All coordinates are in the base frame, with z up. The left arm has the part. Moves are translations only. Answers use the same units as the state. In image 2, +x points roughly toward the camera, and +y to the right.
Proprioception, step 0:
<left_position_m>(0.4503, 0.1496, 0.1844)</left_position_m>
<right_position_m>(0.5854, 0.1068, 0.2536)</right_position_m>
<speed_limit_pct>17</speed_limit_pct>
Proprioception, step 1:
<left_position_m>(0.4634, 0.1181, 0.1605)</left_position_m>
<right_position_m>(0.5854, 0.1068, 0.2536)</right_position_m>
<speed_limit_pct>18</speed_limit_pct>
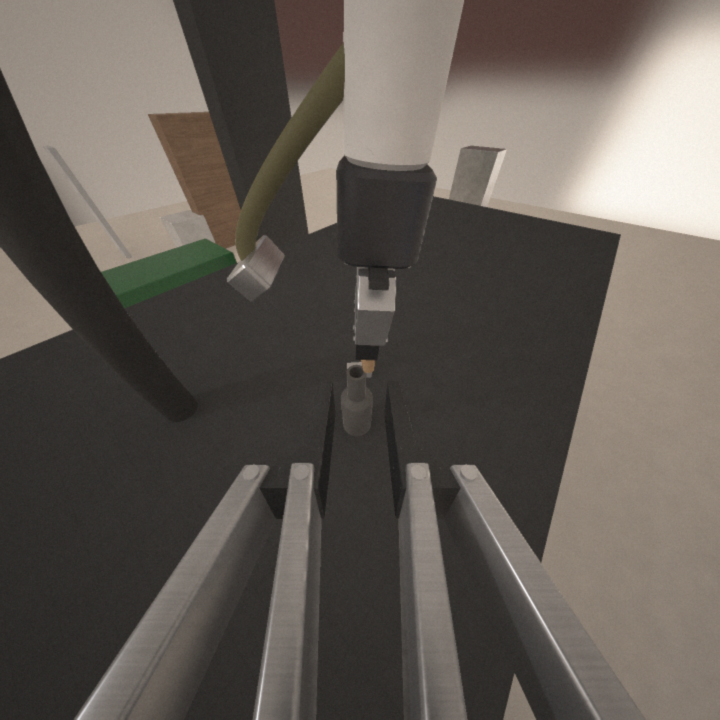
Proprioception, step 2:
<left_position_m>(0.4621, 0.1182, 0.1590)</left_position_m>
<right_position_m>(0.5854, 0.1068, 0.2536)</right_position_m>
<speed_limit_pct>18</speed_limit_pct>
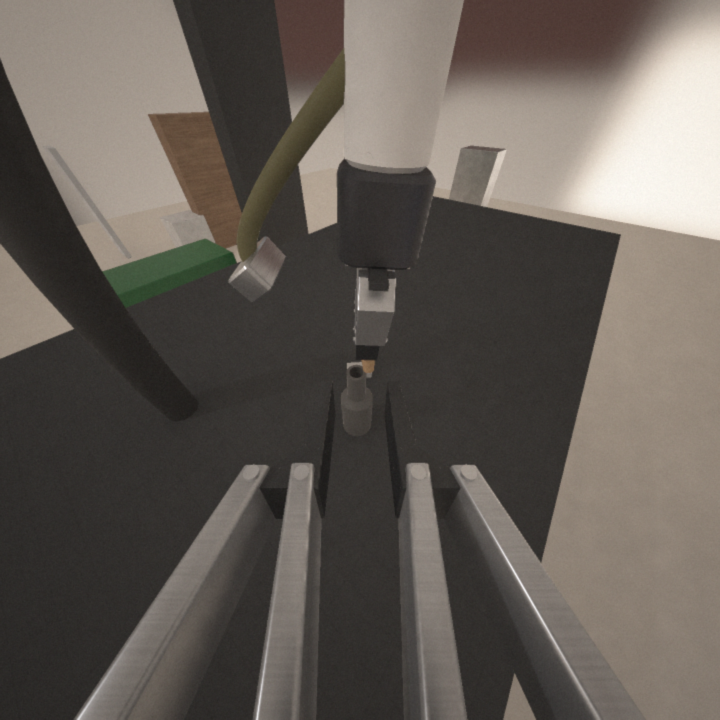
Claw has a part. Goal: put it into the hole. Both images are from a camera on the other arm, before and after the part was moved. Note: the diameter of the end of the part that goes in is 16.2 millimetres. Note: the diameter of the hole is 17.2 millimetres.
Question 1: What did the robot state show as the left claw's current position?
(0.4621, 0.1182, 0.1590)
